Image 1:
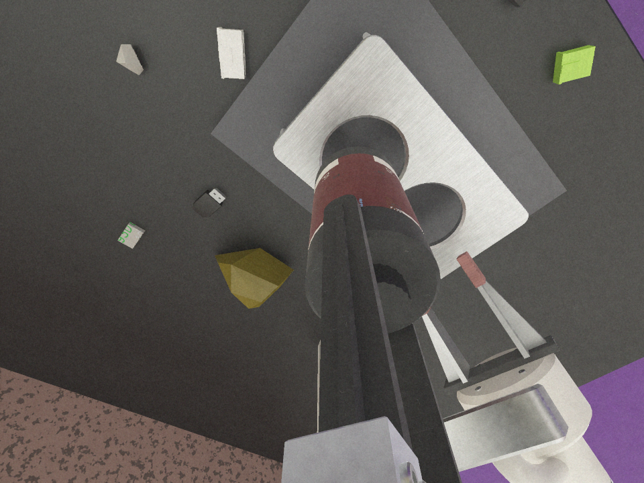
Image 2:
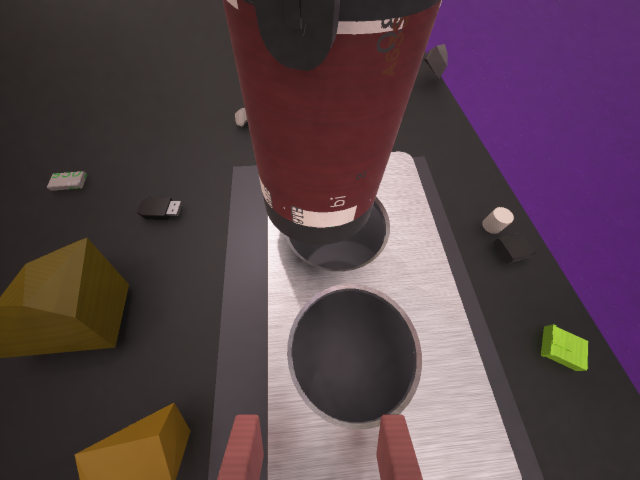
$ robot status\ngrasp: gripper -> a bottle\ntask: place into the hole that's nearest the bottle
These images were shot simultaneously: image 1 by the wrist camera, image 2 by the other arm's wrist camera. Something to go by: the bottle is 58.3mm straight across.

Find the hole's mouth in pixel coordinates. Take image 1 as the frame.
(363, 161)
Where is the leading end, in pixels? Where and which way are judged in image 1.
(355, 186)
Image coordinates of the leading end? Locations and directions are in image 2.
(318, 201)
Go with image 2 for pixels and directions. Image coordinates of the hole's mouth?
(336, 221)
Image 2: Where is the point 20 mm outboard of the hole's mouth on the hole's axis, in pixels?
(339, 203)
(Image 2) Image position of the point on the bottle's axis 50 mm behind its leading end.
(323, 120)
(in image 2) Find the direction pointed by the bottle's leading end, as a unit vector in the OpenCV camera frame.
[-0.04, 0.52, 0.85]
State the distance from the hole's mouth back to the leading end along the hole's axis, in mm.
23.6 mm
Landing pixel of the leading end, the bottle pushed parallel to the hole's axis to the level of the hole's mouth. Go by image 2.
(318, 223)
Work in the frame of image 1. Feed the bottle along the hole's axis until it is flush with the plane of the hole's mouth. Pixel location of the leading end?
(353, 172)
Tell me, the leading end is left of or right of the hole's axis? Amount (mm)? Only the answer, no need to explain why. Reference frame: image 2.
left, 11.7 mm
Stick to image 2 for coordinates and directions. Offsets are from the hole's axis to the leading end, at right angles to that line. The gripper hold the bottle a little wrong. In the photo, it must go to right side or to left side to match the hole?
Right side
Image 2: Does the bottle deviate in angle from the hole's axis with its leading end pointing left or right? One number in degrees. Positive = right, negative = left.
-1
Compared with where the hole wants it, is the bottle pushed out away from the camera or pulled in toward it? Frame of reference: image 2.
Pulled in
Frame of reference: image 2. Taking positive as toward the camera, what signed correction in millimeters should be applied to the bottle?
-2.7 mm
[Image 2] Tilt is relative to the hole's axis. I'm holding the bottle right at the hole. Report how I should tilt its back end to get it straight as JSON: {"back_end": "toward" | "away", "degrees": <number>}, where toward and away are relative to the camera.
{"back_end": "toward", "degrees": 3}
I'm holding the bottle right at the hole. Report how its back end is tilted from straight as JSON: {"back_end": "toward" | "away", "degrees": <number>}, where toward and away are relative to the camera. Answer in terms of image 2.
{"back_end": "away", "degrees": 3}
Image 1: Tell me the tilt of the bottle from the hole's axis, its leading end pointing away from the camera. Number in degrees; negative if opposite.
4
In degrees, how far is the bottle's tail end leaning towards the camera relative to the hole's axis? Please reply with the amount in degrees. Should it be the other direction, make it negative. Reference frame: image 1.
4
